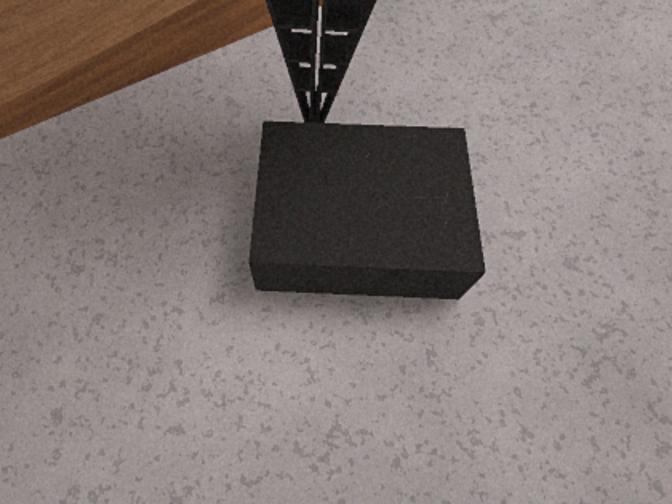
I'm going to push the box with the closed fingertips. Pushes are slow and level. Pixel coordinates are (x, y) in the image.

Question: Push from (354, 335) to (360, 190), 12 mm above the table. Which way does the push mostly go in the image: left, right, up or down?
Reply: up

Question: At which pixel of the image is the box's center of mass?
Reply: (360, 209)

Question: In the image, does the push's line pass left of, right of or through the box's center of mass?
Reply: Through it

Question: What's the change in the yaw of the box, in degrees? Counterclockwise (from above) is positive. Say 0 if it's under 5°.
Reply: 0
